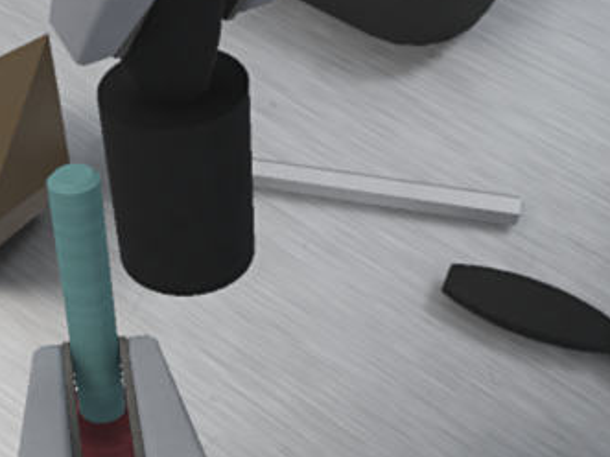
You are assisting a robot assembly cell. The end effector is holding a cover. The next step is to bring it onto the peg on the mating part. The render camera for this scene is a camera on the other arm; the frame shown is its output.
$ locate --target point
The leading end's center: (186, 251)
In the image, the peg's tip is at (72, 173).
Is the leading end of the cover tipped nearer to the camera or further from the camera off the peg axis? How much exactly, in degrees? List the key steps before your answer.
Leading end at (186, 251)
20 mm back along its center line: (171, 81)
If it were straight, that would be at (175, 66)
The difference has a component of 13.0 px nearer to the camera
At about 5.15 px/mm, that's 13.0 / 5.15 = 2.5 mm
Its tail end leans asin(2.5 / 20) = 7° that way, so its leading end points further from the camera
=> further, 7°
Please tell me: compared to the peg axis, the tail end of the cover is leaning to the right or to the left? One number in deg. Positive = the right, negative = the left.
-2
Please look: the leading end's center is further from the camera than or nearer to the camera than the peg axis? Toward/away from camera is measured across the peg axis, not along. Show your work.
Leading end at (186, 251), peg at (72, 173)
Gap along the axis ≈ 2.2 mm
Pushed straight on, it lands at (187, 269)
Its miss has a component of 105.0 px nearer to the camera
Scale that way ≈ 5.15 px/mm
Offset = 105.0 / 5.15 = 20.4 mm
=> nearer
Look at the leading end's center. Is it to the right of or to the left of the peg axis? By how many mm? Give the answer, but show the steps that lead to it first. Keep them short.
Leading end at (186, 251), peg at (72, 173)
Gap along the axis ≈ 2.2 mm
Pushed straight on, it lands at (187, 269)
Its miss has a component of 104.3 px to the right
Scale that way ≈ 9.37 px/mm
Offset = 104.3 / 9.37 = 11.1 mm
=> right, 11.1 mm
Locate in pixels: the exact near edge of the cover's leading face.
(194, 298)
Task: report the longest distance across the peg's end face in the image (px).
39 px
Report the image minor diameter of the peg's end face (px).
20 px
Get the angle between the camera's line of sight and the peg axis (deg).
59°
